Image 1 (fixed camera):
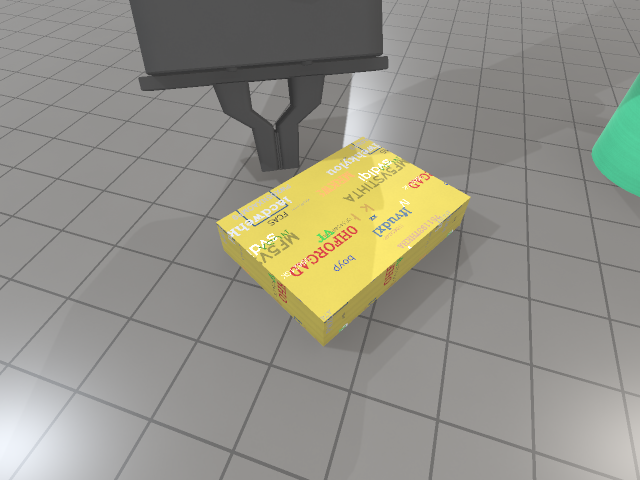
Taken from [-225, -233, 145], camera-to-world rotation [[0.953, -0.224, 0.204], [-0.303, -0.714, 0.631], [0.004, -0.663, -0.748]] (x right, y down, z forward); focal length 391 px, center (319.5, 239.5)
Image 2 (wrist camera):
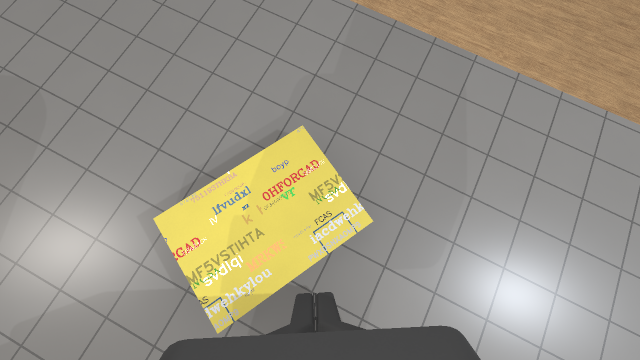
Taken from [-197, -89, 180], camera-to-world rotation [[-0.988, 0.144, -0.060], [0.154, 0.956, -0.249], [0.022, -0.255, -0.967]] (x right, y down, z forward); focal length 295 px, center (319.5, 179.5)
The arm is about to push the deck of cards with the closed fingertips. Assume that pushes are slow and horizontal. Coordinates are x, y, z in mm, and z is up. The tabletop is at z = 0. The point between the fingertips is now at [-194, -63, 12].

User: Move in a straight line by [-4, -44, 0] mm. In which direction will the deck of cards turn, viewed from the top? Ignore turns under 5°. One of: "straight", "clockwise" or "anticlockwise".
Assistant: anticlockwise
